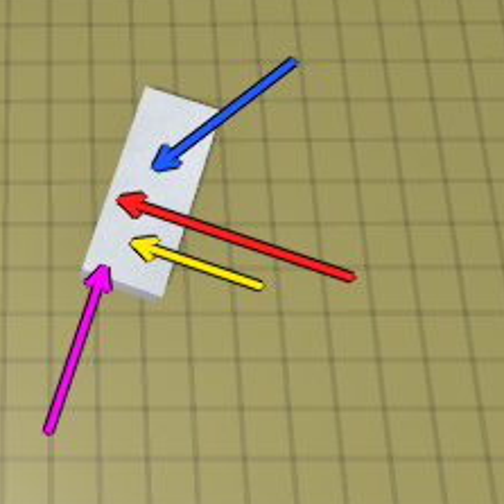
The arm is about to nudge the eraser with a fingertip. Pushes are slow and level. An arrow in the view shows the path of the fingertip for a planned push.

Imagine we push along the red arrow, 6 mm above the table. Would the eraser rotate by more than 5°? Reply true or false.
true
